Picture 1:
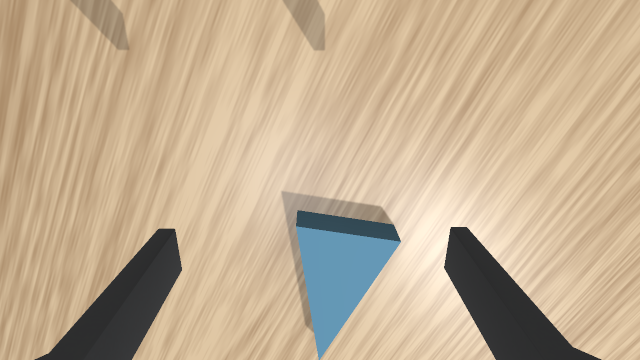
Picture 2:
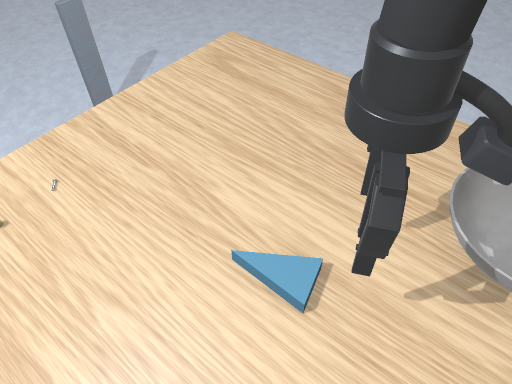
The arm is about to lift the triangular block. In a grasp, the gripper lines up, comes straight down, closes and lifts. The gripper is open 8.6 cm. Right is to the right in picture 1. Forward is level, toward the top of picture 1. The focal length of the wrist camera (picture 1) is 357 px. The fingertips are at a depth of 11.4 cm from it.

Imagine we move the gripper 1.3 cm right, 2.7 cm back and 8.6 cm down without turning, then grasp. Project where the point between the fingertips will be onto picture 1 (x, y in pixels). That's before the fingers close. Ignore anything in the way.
(336, 205)

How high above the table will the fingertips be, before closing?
0.7 cm

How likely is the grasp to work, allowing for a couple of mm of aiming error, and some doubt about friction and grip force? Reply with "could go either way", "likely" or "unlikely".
could go either way
